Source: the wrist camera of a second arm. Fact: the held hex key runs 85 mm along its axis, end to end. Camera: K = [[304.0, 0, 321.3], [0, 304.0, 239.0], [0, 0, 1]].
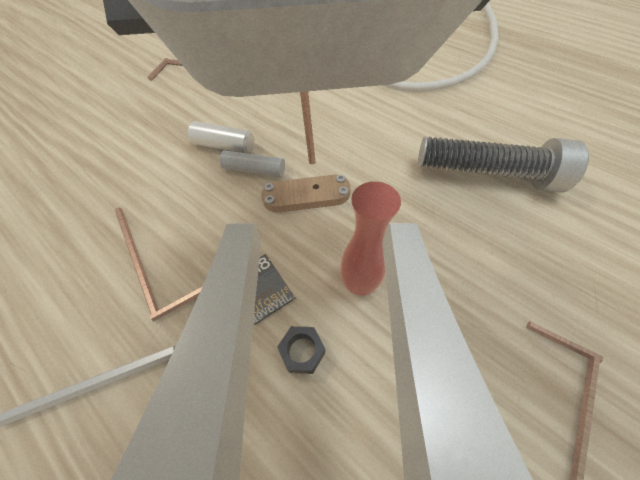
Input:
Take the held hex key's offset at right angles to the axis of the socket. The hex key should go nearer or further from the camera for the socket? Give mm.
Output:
Further, 1.8 mm.
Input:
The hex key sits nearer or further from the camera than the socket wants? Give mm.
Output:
Nearer, 1.8 mm.
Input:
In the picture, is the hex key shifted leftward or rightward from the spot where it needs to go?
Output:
It's shifted leftward.
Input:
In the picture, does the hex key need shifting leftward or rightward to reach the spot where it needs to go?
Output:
It needs shifting rightward.
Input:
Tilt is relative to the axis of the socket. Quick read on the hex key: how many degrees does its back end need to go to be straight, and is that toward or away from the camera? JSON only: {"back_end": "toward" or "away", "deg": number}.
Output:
{"back_end": "toward", "deg": 3}
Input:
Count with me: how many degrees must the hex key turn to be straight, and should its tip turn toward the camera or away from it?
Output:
3 degrees, away from the camera.
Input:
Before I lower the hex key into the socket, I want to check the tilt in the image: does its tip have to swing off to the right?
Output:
No
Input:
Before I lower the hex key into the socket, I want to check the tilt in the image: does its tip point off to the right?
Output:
Yes
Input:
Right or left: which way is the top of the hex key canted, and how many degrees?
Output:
Left, 2 degrees
